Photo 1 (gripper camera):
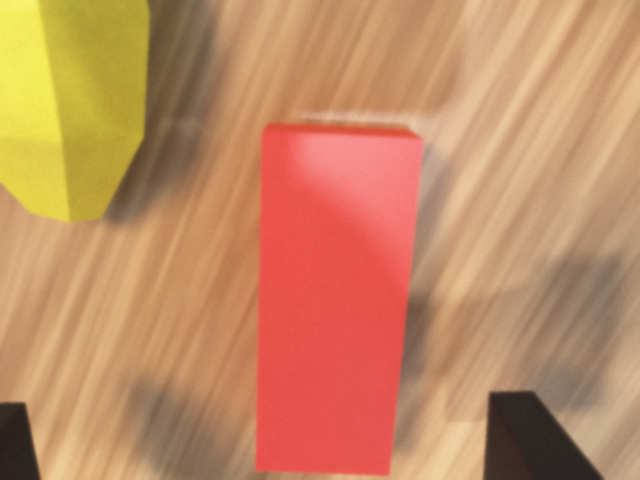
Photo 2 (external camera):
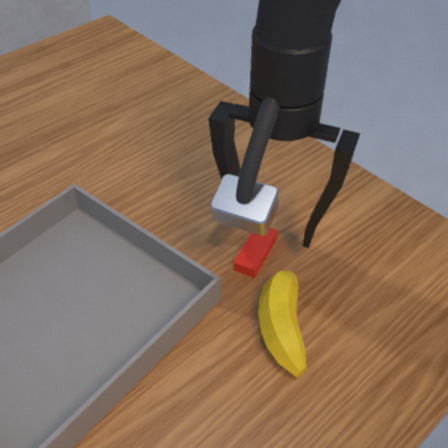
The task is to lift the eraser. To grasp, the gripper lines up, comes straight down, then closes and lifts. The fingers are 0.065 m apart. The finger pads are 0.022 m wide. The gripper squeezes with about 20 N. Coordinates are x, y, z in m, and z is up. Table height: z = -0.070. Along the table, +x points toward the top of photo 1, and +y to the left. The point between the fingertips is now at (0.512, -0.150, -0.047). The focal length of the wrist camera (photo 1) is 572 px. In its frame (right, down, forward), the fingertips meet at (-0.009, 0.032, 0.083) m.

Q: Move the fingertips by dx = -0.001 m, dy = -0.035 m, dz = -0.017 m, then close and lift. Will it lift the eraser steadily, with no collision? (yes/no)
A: no
